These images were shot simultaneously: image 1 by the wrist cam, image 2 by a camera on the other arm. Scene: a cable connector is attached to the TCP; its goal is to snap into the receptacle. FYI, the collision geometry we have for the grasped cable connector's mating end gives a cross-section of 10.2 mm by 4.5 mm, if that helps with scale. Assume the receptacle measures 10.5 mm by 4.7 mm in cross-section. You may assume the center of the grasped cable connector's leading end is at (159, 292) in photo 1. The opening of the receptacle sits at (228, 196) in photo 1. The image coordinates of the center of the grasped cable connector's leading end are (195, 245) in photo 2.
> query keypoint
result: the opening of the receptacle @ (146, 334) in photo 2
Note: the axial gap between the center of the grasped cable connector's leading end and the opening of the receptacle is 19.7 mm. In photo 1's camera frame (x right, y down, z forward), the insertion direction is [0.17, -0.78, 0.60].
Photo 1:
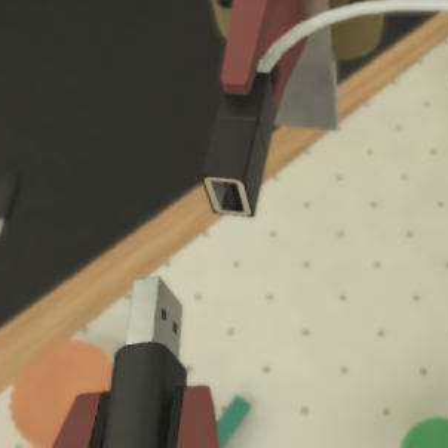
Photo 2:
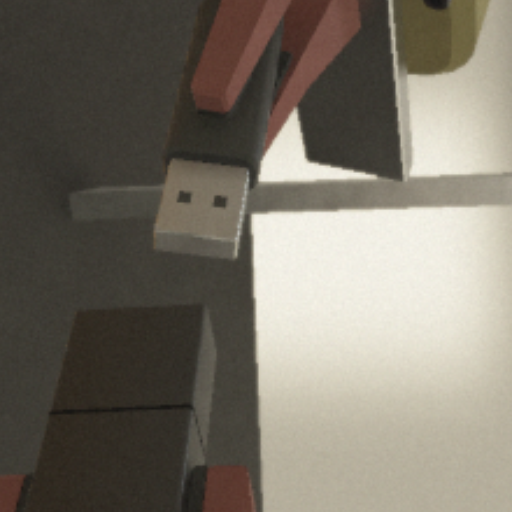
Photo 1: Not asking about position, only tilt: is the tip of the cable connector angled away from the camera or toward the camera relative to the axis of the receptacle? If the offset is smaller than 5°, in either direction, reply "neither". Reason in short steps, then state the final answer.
If it were straight, the cable connector would be seen about 70° from end-on
It's seen about 61° from end-on
Its rear end leans 70 - 61 = 9° toward the camera, so its tip points away from the camera
Answer: Away
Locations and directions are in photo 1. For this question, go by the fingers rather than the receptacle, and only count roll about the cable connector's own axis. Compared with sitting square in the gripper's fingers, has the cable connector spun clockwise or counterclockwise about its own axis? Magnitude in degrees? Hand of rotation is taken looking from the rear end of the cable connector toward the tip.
Counterclockwise, 10°
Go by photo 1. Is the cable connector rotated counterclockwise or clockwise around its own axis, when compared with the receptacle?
Counterclockwise
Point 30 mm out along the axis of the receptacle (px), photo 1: (186, 367)
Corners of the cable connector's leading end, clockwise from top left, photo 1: (133, 279), (159, 274), (183, 305), (158, 309)
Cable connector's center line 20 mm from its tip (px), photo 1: (146, 420)
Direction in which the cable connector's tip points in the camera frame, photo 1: [-0.03, -0.71, 0.70]
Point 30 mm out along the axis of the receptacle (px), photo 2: (180, 149)
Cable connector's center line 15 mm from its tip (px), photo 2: (214, 148)
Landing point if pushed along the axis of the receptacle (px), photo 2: (175, 377)
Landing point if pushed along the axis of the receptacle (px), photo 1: (188, 187)
